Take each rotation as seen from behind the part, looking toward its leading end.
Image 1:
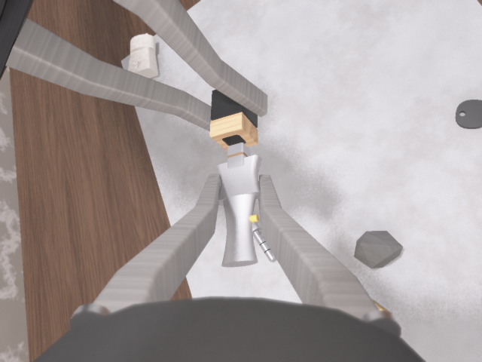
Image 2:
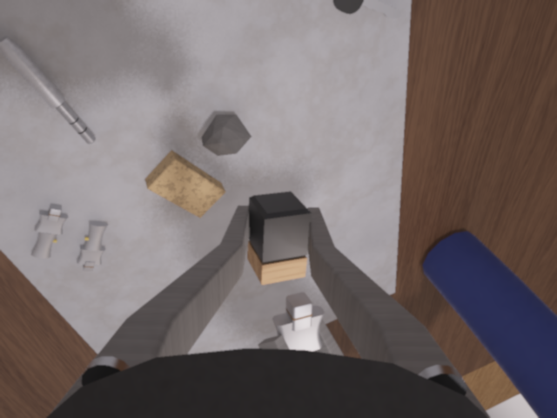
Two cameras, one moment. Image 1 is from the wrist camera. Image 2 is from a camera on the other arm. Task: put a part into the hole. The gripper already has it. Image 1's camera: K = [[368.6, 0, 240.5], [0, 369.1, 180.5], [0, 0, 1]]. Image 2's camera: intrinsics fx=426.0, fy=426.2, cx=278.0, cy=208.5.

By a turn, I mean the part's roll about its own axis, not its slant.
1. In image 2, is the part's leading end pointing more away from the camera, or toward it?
toward

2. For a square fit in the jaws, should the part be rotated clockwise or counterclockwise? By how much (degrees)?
clockwise, 28 degrees
